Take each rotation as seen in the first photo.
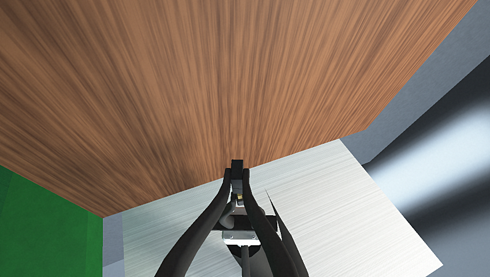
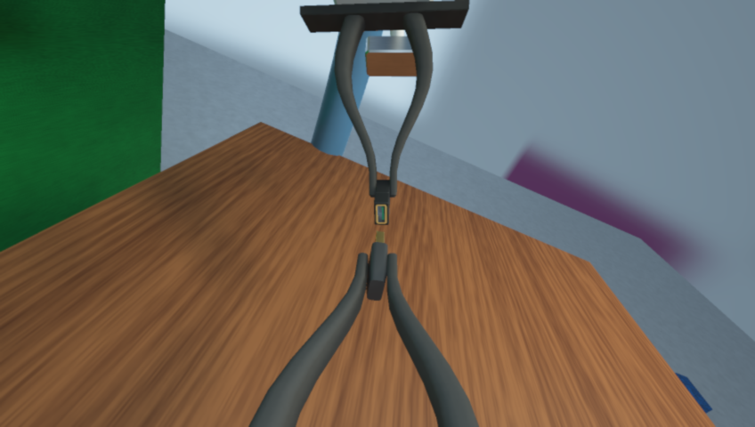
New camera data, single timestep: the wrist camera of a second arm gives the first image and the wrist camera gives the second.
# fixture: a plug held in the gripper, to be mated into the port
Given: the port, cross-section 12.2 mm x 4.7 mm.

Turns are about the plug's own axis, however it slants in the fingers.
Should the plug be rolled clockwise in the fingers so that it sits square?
yes
